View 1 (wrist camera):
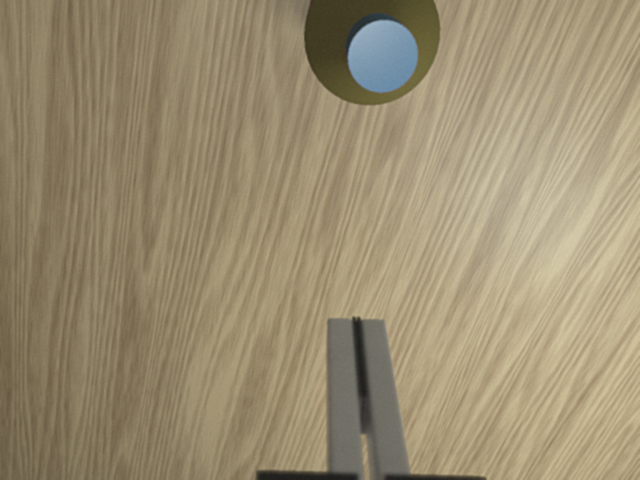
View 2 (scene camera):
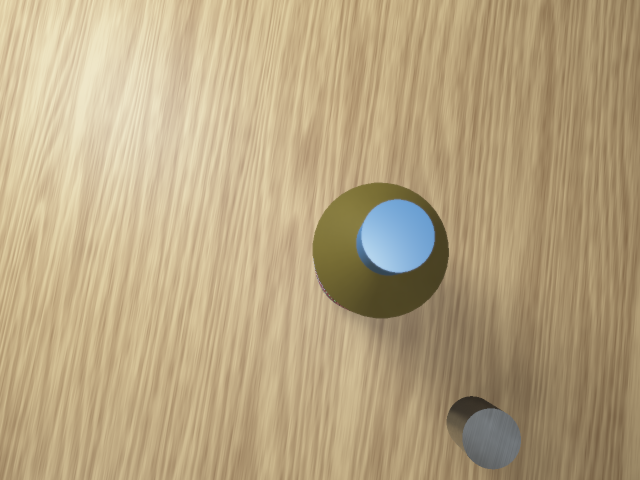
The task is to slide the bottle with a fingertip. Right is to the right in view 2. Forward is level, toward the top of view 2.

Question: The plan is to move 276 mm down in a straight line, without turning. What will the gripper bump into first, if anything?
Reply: The bottle
